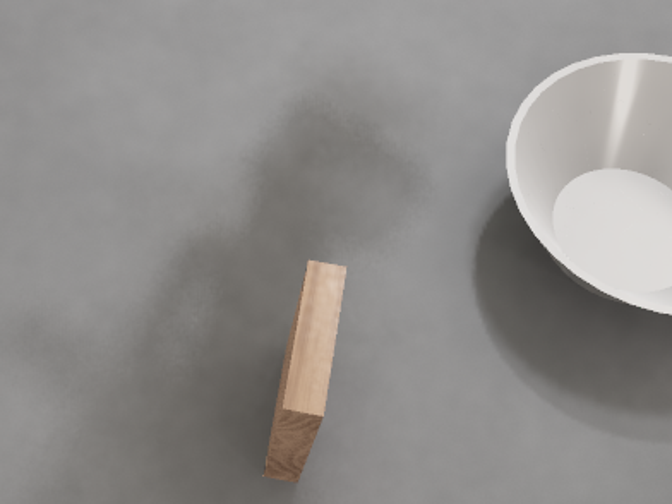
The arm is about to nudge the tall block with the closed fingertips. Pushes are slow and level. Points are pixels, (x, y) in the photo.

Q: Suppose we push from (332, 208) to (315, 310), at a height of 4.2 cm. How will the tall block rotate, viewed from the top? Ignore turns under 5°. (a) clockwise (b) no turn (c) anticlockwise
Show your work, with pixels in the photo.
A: In the photo, it goes mostly down.
The center of mass is at (302, 377). Projected to the push's height, it's at (305, 368).
The push's line passes through the center of mass.
Pushing down, through the center of mass, slides it with almost no turn.
Answer: b
